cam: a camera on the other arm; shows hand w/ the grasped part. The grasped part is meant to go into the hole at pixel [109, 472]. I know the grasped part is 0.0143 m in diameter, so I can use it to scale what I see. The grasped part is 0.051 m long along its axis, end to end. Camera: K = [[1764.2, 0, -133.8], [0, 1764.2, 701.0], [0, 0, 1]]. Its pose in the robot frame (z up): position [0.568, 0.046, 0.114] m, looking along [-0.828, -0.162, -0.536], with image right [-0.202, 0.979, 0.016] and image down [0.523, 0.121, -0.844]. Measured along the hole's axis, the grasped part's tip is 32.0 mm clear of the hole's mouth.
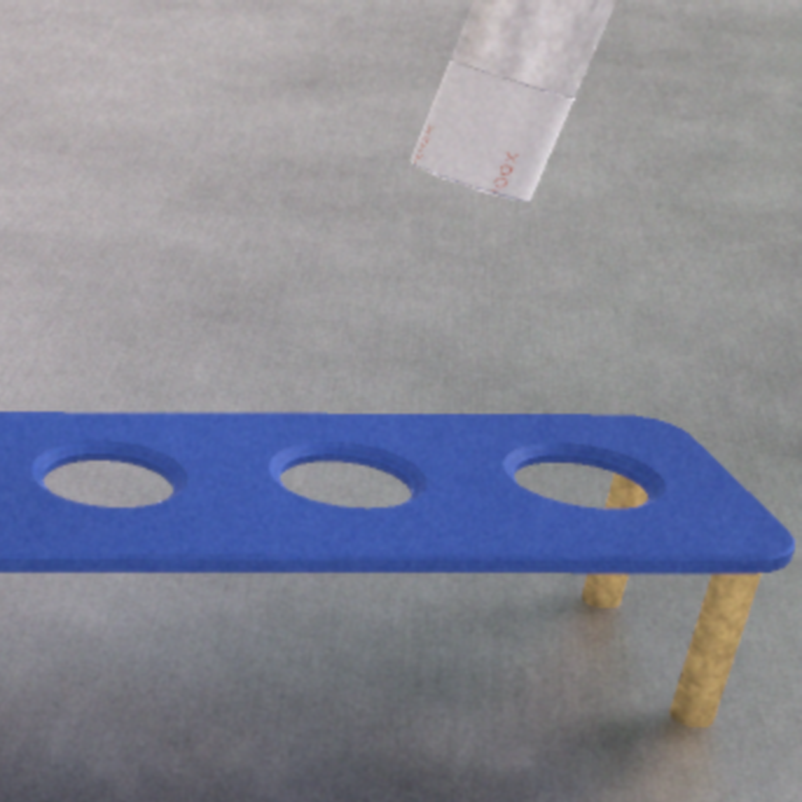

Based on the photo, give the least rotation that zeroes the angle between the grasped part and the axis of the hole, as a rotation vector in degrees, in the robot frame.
[13, 9, 0]
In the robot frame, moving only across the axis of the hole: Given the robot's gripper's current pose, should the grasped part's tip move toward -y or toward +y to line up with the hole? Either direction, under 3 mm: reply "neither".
-y
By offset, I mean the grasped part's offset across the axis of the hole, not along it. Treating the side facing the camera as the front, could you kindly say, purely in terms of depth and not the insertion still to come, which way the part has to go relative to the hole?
Toward the front
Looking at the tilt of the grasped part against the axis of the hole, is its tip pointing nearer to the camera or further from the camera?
Nearer
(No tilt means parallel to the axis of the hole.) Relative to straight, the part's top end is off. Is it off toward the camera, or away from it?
away
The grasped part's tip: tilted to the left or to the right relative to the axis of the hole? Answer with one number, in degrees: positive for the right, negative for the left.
-13
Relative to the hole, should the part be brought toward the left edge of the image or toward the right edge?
It should be brought toward the left edge.
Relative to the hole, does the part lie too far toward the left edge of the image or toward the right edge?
It lies too far toward the right edge.
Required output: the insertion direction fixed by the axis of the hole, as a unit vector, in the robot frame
[0.00, 0.00, -1.00]
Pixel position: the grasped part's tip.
(468, 182)
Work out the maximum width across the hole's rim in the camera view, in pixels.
132 px
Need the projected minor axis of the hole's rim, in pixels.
55 px
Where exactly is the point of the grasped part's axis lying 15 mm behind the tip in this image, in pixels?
(523, 50)
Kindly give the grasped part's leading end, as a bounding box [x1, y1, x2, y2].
[409, 163, 529, 203]
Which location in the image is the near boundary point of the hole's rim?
(100, 500)
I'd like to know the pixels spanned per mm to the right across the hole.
8.4
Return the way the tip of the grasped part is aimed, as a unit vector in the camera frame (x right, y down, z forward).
[-0.27, 0.86, 0.43]
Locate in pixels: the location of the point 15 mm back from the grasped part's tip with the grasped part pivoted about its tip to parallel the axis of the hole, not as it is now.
(495, 47)
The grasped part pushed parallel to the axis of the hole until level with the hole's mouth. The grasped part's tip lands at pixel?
(418, 438)
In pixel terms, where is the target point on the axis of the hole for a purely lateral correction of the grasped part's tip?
(135, 207)
